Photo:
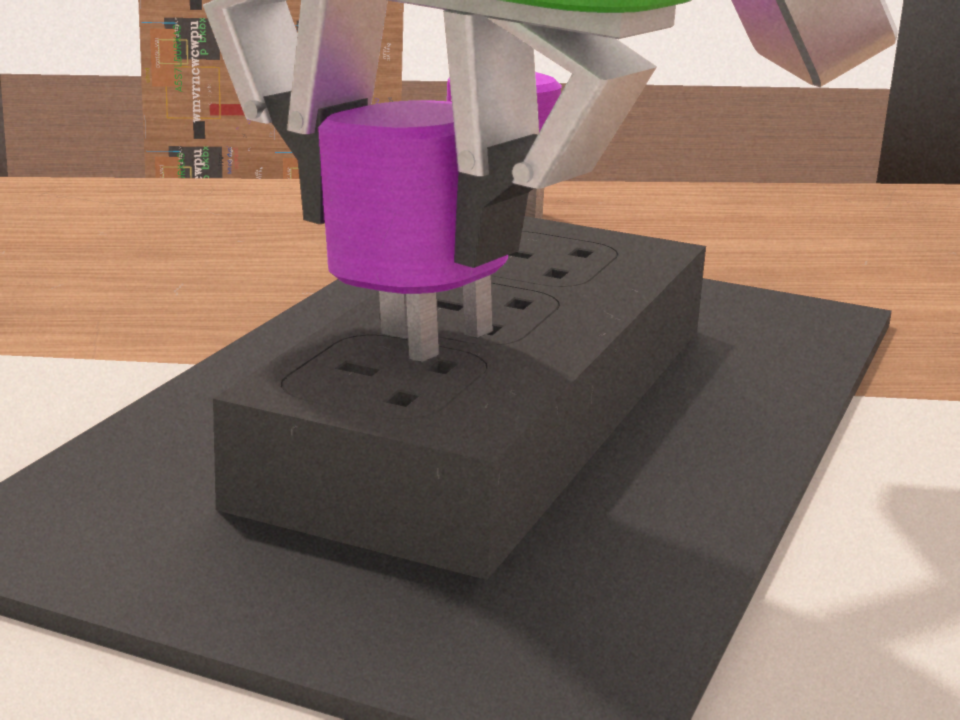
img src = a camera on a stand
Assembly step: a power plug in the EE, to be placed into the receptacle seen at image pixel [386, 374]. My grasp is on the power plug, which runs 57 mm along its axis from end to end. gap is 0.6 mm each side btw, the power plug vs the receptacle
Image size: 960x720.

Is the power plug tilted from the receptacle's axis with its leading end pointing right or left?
Right

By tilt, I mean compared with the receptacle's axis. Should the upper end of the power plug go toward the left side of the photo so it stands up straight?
No

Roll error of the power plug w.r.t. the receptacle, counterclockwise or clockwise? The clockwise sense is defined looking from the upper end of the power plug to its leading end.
Clockwise

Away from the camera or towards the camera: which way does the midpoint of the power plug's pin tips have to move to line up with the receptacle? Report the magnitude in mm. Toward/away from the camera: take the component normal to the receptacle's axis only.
16 mm towards

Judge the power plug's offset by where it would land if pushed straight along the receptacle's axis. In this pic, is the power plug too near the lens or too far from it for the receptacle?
Too far

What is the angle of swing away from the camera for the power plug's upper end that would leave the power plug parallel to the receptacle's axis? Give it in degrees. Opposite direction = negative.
-4
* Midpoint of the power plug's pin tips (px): (421, 340)
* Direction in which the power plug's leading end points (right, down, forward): [0.03, 0.95, 0.32]
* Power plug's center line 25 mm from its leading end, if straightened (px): (425, 245)
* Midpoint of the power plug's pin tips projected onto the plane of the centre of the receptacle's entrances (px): (421, 349)
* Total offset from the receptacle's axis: 18 mm
